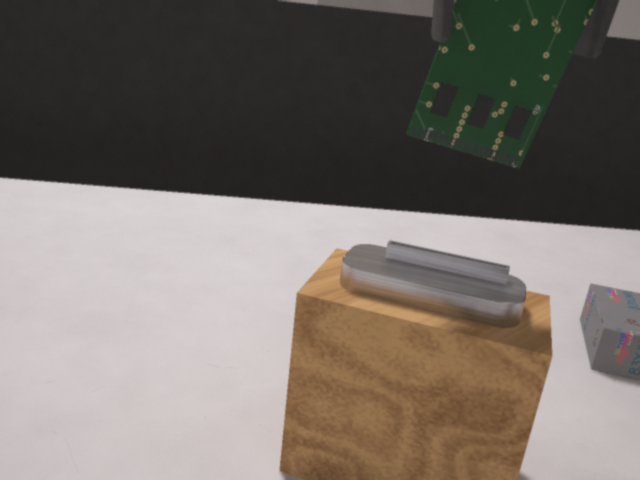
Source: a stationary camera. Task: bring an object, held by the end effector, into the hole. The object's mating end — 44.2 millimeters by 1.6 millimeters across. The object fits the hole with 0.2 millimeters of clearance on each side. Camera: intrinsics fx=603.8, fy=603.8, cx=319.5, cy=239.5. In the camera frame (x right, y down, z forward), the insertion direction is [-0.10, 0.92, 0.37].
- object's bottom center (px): (463, 151)
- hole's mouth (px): (447, 254)
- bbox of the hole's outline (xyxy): [390, 241, 506, 268]
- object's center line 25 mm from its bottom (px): (491, 84)
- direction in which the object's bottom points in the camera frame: [-0.29, 0.87, 0.40]
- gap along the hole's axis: 40.6 mm
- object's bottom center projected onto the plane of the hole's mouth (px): (443, 253)
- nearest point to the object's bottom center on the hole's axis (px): (467, 151)
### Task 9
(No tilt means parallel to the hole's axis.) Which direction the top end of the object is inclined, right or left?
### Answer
It is inclined to the right.
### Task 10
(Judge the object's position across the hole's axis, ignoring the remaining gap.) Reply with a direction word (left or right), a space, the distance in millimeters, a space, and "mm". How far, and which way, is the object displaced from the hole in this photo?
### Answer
left 1.5 mm
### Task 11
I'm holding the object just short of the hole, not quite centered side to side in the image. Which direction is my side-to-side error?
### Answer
Leftward.
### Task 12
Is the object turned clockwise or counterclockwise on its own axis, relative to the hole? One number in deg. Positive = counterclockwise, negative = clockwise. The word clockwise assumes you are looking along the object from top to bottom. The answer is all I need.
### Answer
21
